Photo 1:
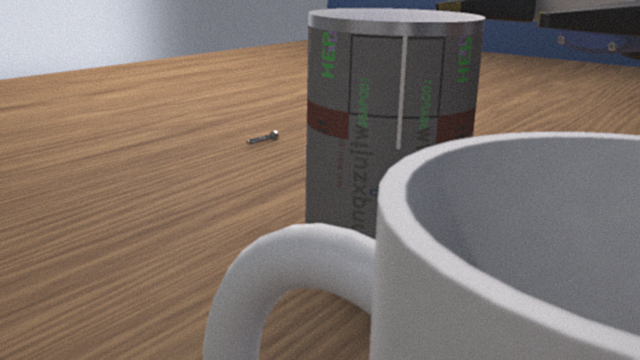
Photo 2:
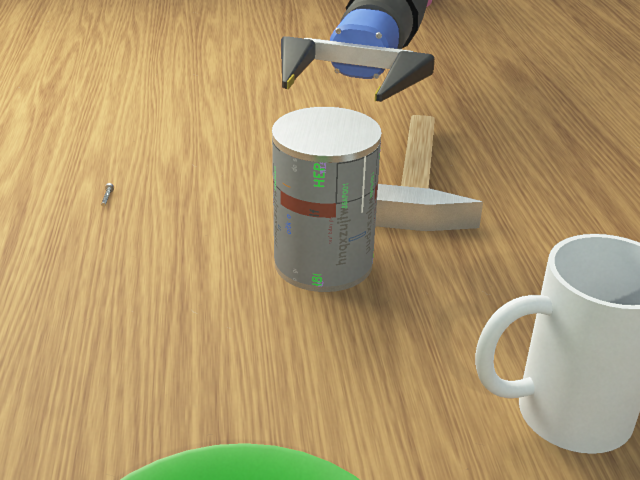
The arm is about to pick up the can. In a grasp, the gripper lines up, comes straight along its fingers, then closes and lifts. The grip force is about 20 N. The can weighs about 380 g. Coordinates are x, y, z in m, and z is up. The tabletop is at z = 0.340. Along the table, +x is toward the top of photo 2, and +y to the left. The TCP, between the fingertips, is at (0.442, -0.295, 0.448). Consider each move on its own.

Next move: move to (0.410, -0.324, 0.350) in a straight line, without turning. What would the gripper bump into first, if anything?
The hammer

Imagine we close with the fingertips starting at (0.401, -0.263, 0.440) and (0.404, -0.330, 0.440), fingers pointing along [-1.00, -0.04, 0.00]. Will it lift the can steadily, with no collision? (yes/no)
no
